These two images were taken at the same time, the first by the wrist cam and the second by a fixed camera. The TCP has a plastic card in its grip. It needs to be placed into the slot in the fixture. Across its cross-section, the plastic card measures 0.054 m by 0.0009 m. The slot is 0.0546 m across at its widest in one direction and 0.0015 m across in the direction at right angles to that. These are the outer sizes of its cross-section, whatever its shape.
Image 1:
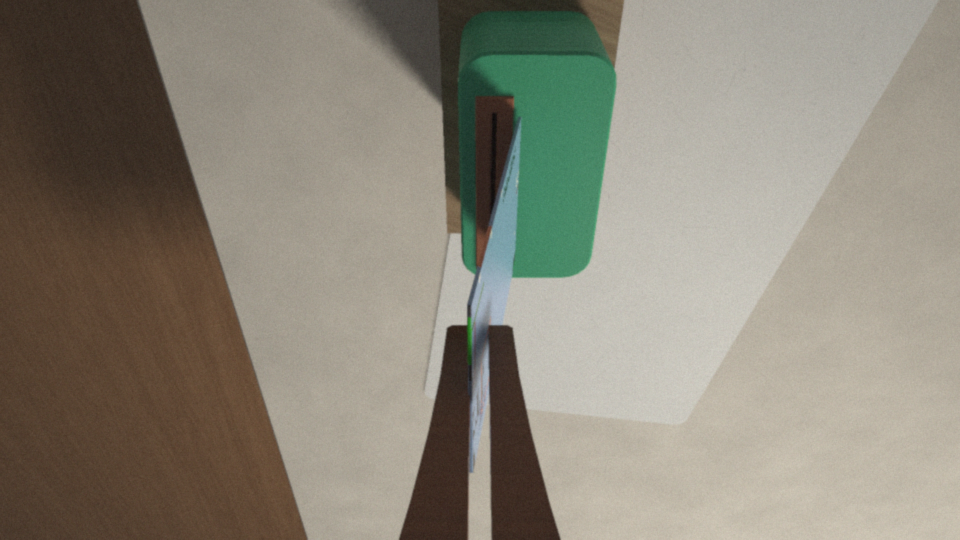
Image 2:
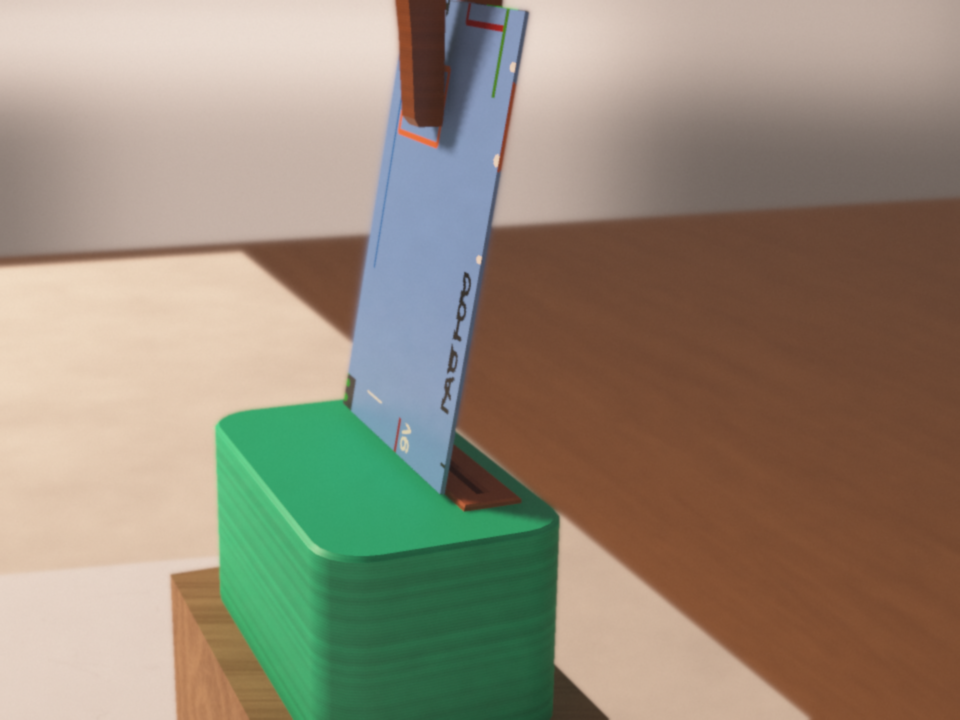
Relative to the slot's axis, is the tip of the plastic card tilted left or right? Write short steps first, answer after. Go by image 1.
Tip at (516, 194)
50 mm back along its center line: (494, 293)
If it were straight, that would be at (525, 296)
The difference has a component of 30.9 px left
At about 3.84 px/mm, that's 30.9 / 3.84 = 8.0 mm
Its rear end leans asin(8.0 / 50) = 9° that way, so its tip points right
Final answer: Right
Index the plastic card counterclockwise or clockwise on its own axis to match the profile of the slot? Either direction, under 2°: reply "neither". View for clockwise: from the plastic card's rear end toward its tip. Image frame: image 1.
neither
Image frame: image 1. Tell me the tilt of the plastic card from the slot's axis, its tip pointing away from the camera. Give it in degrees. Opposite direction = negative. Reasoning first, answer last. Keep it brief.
Tip at (516, 194)
50 mm back along its center line: (494, 293)
If it were straight, that would be at (525, 296)
The difference has a component of 3.4 px closer to the camera
At about 2.89 px/mm, that's 3.4 / 2.89 = 1.2 mm
Its rear end leans asin(1.2 / 50) = 1° that way, so its tip points farther from the camera
Final answer: 1
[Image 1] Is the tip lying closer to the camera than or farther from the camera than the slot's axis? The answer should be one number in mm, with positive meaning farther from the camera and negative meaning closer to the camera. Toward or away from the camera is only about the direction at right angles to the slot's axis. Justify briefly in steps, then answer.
Image 1: tip at (516, 194), slot at (493, 192)
Image 2: tip at (389, 445), slot at (426, 444)
Let g be the gap along the axis, d the offset away from image 1's camera, and s the offset to the right in image 1
s ≈ 7.5 mm
In image 1 it looks 1.0 mm out along the axis: 0.52 g + 0.85 d - 0.03 s = 1.0
In image 2 it looks -0.3 mm out along the axis: 0.94 g + 0.3 d - 0.15 s = -0.3
Solving: g = 0.5 mm, d = 1.1 mm
Final answer: 1.1
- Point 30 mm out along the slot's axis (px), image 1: (495, 247)
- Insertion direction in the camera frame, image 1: [0.00, -0.63, 0.78]
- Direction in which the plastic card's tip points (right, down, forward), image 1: [0.16, -0.61, 0.78]
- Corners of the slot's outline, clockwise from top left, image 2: (376, 405), (383, 404), (484, 489), (476, 491)
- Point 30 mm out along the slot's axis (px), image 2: (427, 297)
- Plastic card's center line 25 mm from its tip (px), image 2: (409, 322)
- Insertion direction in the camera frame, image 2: [-0.02, 0.96, 0.28]
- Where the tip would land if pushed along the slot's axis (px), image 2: (389, 448)
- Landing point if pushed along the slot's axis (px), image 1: (516, 193)
